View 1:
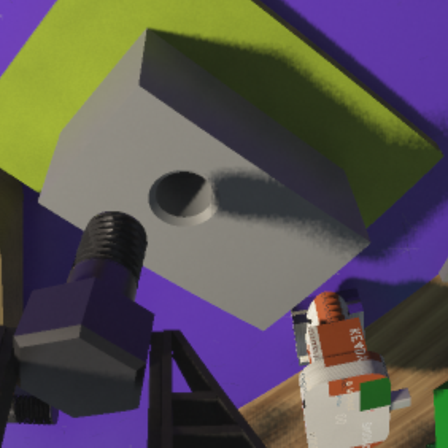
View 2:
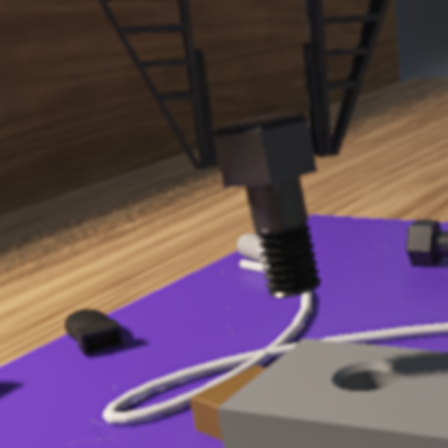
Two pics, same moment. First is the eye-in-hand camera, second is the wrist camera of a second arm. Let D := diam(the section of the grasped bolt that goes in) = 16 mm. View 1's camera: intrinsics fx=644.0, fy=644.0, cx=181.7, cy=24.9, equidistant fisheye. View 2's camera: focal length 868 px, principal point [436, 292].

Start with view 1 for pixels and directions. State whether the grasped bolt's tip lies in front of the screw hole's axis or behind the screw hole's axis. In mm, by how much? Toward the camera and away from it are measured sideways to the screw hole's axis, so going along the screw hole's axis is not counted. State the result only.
7 mm in front

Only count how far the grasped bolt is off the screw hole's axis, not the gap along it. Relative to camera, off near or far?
Near

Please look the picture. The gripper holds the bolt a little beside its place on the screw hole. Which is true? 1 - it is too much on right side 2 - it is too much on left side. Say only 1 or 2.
2

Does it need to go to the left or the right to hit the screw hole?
right

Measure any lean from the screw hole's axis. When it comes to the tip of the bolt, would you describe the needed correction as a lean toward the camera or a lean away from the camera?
Toward

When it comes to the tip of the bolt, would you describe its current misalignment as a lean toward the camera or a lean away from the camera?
Away

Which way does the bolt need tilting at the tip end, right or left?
Left

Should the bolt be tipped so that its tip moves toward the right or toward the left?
Its tip should move toward the left.
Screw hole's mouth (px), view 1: [184, 199]
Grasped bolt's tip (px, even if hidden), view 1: [116, 235]
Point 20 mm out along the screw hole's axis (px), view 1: [184, 244]
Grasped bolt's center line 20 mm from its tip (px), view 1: [101, 287]
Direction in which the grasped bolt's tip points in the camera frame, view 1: [0.08, -0.31, 0.95]
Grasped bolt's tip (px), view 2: [294, 289]
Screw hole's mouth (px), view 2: [366, 375]
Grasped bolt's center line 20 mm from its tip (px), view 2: [280, 221]
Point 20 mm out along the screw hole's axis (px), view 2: [360, 312]
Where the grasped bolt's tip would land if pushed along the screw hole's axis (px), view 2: [305, 374]
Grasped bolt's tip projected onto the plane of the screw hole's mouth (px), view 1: [125, 174]

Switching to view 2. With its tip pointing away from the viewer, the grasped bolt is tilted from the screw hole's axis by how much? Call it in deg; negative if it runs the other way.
-3

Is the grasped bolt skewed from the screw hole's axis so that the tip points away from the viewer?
No
